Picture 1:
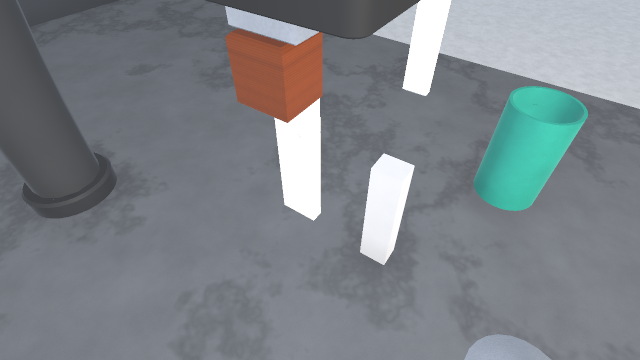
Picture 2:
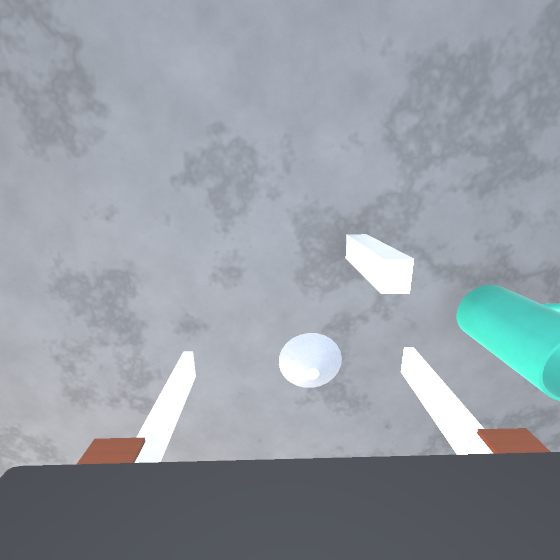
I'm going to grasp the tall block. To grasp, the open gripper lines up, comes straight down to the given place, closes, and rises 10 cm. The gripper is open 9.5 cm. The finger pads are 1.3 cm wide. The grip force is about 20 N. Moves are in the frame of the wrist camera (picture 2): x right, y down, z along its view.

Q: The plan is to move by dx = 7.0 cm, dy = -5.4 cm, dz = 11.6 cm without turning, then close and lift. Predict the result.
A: It's held firmly, and lifts cleanly.
